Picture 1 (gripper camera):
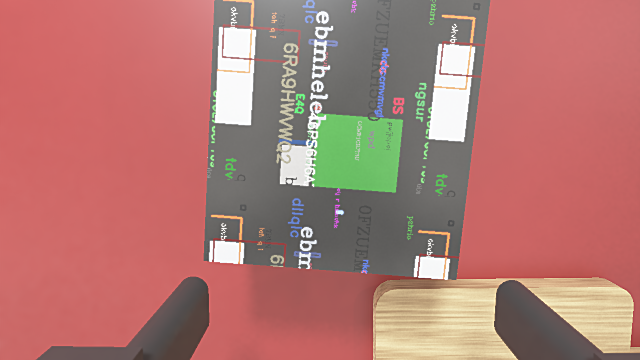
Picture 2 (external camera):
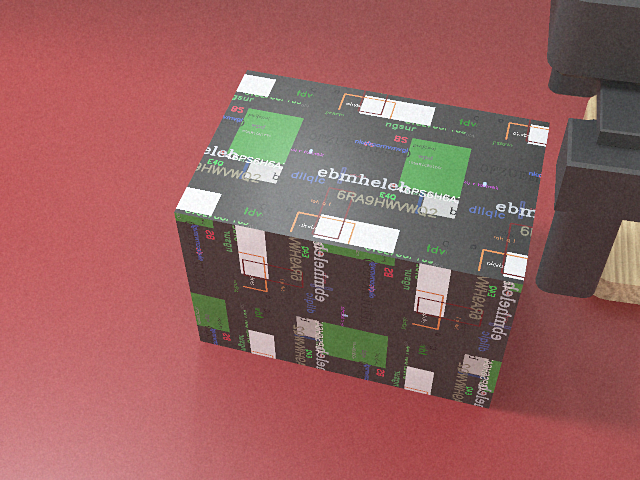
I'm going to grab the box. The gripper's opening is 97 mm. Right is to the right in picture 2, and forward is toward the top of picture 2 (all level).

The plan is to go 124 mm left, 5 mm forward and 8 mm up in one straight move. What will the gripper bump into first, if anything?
Nothing
